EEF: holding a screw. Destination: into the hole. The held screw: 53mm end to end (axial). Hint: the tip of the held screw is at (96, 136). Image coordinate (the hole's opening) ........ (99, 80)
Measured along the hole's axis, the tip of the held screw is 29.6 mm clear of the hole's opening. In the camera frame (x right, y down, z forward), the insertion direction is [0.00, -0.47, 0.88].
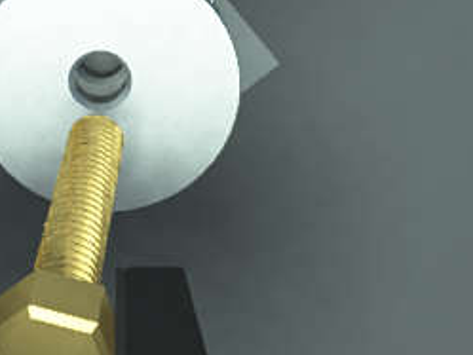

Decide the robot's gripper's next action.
Swing the screw's tail end 5° right and 12° to the near side, pivoting on its tip. Shift the screw 0.0007 m to the near side. Then push it straight in.
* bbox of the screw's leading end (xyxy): [69, 113, 123, 159]
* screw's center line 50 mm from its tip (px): (52, 344)
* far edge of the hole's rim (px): (98, 105)
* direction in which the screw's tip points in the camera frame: [0.10, -0.64, 0.76]
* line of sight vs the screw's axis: 34°
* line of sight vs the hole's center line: 18°
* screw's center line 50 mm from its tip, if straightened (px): (88, 283)
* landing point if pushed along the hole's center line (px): (99, 84)
